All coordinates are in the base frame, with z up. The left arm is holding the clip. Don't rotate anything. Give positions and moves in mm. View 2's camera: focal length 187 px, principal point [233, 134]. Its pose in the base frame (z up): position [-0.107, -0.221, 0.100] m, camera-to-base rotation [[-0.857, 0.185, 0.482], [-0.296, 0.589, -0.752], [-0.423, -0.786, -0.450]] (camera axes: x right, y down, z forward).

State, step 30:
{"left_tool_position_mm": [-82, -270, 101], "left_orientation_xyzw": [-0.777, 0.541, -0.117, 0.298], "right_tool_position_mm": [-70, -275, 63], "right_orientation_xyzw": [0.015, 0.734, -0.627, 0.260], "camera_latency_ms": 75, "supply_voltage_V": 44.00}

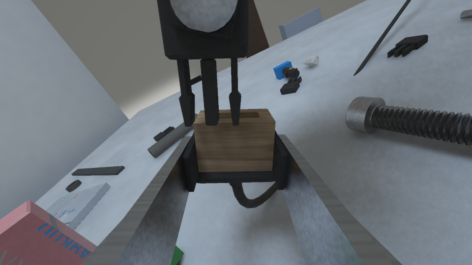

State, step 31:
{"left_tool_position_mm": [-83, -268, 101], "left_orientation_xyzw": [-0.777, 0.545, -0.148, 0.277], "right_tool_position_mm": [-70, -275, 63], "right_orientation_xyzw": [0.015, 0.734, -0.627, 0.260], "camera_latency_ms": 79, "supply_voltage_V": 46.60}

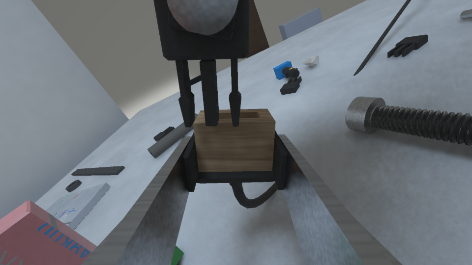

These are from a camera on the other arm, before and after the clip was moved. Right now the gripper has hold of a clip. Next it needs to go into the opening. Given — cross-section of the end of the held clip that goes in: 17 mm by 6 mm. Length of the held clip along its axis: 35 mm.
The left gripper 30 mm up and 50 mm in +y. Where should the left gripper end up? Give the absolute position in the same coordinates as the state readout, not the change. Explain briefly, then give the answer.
Now at [-83, -268, 101]
Move by [0, 50, 30]
x: -83 + 0 = -83
y: -268 + 50 = -218
z: 101 + 30 = 131
So: [-83, -218, 131]

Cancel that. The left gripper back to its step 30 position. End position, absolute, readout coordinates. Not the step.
[-82, -270, 101]

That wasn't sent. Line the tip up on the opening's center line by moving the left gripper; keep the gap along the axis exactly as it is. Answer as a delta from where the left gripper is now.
[-1, -13, -4]
